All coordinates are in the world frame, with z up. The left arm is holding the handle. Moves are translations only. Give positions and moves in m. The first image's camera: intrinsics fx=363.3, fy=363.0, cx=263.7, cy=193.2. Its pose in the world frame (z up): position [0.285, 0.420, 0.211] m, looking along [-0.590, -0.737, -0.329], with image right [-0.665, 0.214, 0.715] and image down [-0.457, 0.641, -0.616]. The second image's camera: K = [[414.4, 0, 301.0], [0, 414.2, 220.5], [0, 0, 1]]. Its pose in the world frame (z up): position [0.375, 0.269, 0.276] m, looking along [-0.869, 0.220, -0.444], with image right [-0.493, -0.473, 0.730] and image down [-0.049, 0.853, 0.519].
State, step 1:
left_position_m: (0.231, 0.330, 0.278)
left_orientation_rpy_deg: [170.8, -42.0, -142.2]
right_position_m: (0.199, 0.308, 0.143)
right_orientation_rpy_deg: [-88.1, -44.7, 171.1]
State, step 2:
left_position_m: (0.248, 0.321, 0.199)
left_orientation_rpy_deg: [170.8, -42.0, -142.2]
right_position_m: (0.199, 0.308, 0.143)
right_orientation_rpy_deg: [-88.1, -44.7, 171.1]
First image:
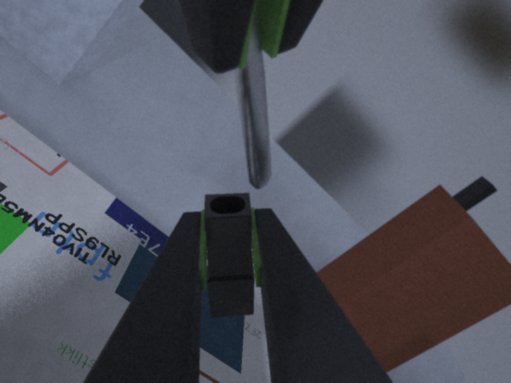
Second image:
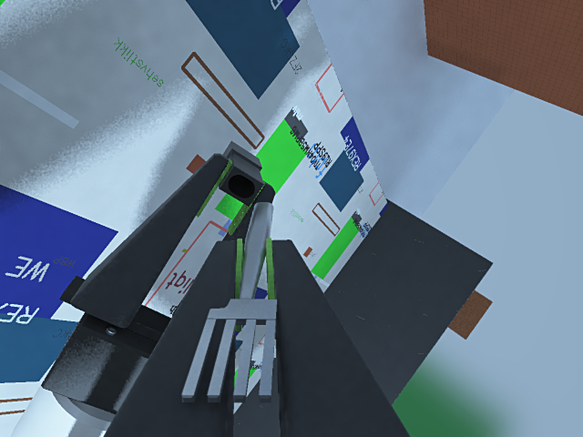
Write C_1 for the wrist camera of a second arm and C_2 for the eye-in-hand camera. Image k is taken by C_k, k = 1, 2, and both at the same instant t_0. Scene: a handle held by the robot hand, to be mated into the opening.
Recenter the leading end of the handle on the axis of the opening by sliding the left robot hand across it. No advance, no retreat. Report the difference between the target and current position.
(0.009, -0.002, -0.009)
